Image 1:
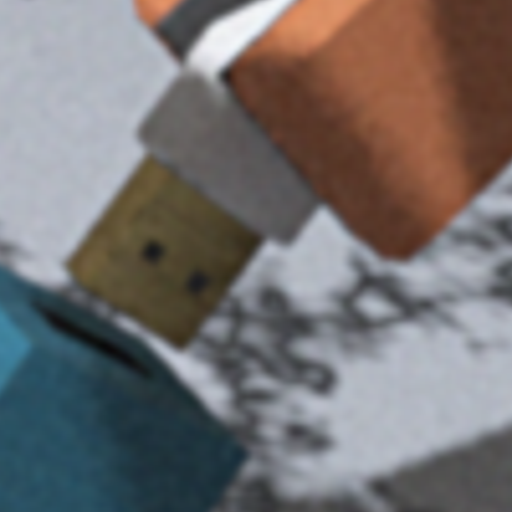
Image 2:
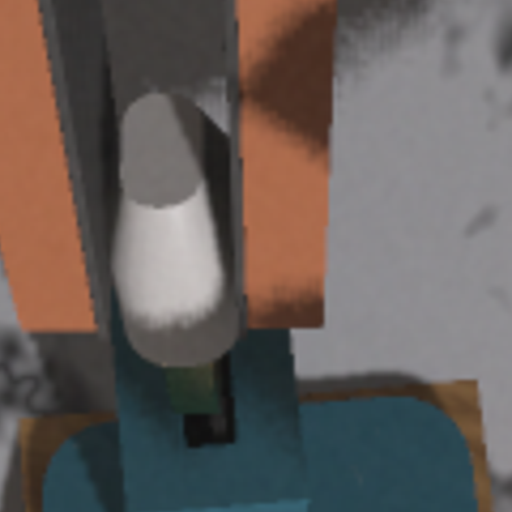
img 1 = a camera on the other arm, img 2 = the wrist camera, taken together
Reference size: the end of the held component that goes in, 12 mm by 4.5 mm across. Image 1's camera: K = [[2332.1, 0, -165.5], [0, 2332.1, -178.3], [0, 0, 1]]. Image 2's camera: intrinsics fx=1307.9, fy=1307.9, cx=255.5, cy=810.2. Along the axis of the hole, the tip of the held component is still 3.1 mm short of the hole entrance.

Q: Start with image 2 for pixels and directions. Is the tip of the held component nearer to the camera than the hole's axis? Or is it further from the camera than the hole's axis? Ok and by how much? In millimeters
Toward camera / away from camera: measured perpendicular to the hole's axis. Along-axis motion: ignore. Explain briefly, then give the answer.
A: Image 2: tip at x=197, y=359, hole at x=206, y=385
Image 1: tip at x=121, y=311, hole at x=93, y=341
Let g be the gap along the axis, d the offset away from image 2's camera, and s the offset to the right in image 2
s ≈ -0.7 mm
In image 2 it looks 2.5 mm out along the axis: 0.43 g + 0.9 d + 0.01 s = 2.5
In image 1 it looks 3.3 mm out along the axis: 0.98 g + 0.13 d - 0.15 s = 3.3
Solving: g = 3.1 mm, d = 1.3 mm
So: 1.3 mm further

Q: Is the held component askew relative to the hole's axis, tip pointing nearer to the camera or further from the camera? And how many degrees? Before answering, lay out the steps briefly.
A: If it were straight, the held component would be seen about 26° from end-on
It's seen about 31° from end-on
Its tail end leans 31 - 26 = 5° further from the camera, so its tip points nearer to the camera
So: 5° nearer

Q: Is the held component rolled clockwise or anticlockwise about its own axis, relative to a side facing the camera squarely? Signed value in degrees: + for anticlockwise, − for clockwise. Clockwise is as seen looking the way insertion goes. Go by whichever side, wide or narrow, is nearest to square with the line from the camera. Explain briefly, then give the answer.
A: Across its tip, its midline runs from x=174, y=359 to x=220, y=358
Square to the camera, that would run from x=174, y=363 to x=220, y=355
So it's rolled about 10° clockwise
So: -10

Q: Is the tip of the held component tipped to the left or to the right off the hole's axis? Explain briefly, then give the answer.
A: Tip at x=197, y=359
20 mm back along its center line: x=175, y=229
If it were straight, that would be at x=188, y=245
The difference has a component of 12.3 px to the left
At about 12.13 px/mm, that's 12.3 / 12.13 = 1.0 mm
Its tail end leans asin(1.0 / 20) = 3° that way, so its tip points to the right
So: Right

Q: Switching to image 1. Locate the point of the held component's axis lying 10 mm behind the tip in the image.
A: x=194, y=214

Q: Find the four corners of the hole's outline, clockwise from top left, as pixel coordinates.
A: x=24, y=297, x=131, y=351, x=161, y=385, x=52, y=330

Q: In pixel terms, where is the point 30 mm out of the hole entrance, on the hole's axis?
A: x=303, y=40

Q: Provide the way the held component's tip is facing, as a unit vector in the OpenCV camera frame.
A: [-0.60, 0.80, 0.00]

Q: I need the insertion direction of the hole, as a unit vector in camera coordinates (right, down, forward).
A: [-0.56, 0.83, 0.08]

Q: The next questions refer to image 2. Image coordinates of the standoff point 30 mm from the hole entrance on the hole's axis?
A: x=195, y=210

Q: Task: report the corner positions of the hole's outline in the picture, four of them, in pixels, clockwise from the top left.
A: x=174, y=327, x=226, y=322, x=238, y=443, x=185, y=448

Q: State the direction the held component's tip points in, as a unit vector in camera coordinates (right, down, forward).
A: [0.05, 0.20, 0.98]

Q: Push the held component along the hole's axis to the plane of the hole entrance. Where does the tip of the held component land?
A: x=198, y=373

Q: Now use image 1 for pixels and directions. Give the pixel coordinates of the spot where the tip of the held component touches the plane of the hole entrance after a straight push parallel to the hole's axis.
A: x=100, y=342
